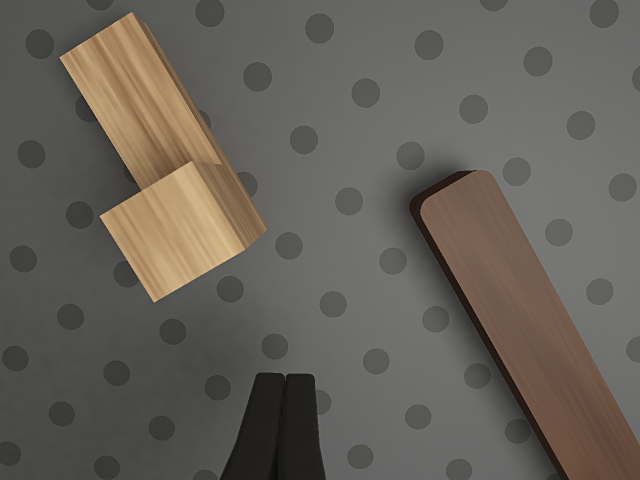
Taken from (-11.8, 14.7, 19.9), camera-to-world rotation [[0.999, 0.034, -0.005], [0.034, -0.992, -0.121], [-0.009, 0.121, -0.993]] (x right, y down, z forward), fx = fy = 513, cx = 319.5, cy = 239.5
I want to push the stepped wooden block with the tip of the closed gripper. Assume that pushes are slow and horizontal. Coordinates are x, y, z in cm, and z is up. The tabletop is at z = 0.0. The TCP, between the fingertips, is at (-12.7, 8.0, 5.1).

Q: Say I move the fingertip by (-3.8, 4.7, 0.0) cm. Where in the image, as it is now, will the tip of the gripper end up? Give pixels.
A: (158, 241)

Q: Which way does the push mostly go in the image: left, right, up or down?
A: up

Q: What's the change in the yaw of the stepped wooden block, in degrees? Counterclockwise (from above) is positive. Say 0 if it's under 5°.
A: -13
